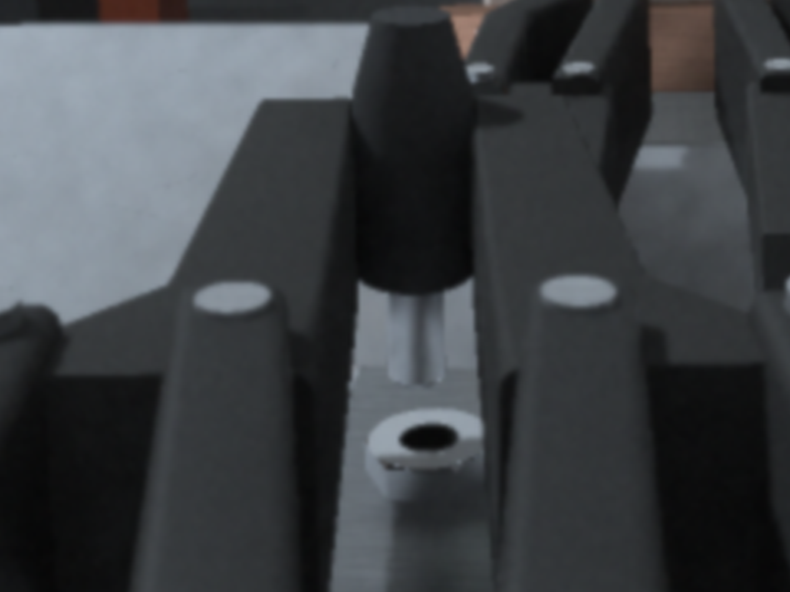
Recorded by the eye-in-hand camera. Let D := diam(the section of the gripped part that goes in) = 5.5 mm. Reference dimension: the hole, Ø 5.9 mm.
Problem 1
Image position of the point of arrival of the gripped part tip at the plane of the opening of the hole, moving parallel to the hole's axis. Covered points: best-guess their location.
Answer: [420, 439]
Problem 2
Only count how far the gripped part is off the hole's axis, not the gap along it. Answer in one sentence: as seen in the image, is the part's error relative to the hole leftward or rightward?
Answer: Its error is leftward.
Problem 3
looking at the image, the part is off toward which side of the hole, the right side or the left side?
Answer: the left side
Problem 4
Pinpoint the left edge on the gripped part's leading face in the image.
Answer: [396, 381]
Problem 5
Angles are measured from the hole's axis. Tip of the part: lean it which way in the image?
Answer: Right
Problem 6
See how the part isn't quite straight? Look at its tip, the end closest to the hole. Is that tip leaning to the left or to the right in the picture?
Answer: Left
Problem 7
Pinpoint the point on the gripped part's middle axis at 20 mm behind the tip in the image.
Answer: [413, 181]
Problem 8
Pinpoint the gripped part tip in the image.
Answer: [416, 380]
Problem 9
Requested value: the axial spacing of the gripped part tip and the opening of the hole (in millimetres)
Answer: 6.2
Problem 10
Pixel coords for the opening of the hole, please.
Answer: [429, 438]
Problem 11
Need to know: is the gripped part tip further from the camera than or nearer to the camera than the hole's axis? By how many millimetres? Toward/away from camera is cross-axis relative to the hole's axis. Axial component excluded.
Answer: 0.1 mm nearer
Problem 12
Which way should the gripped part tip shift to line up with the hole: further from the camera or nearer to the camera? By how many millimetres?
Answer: 0.1 mm further
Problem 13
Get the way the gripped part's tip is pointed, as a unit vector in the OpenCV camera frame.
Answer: [0.01, 0.98, 0.21]
